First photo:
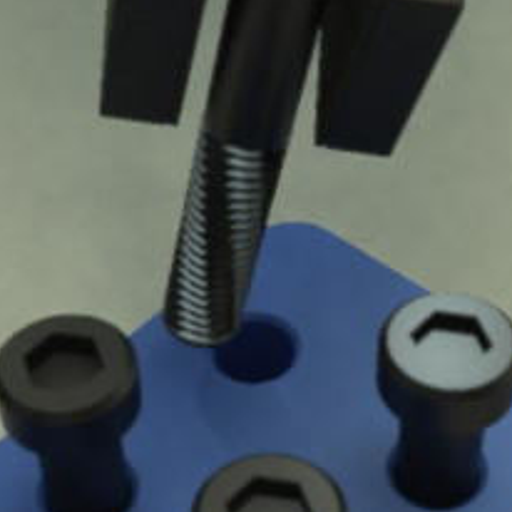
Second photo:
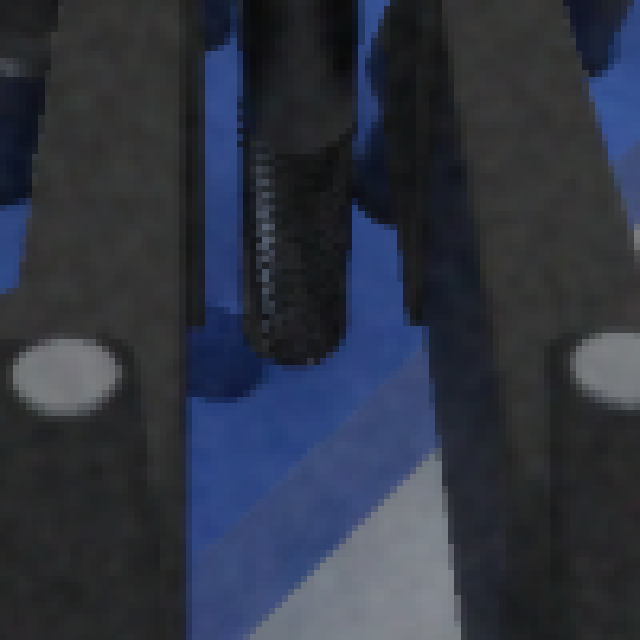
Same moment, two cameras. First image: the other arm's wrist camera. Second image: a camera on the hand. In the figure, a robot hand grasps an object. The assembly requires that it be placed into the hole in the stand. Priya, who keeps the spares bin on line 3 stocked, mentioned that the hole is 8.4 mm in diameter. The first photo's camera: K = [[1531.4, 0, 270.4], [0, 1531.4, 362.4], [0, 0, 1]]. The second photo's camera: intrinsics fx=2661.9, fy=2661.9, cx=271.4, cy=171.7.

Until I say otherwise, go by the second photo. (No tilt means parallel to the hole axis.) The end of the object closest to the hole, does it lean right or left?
It leans right.

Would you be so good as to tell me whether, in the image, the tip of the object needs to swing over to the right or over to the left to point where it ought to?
It needs to swing 11.5° over to the left.

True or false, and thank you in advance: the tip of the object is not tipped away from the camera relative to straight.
False

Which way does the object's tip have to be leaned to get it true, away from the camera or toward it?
Toward

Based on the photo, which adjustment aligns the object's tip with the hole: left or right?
left

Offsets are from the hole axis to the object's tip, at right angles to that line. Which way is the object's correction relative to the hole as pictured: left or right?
Left
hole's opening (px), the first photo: (253, 347)
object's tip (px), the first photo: (200, 319)
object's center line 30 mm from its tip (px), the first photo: (256, 86)
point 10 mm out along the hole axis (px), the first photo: (250, 279)
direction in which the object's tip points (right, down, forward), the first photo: [-0.19, 0.63, 0.75]
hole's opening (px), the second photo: (214, 347)
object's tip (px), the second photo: (294, 325)
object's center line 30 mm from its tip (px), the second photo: (298, 68)
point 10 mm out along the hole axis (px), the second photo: (241, 272)
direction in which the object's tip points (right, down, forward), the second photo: [0.00, 0.60, 0.80]
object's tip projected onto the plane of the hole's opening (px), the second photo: (282, 356)
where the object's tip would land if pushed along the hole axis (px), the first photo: (202, 347)

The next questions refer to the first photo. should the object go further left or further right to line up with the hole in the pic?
further right
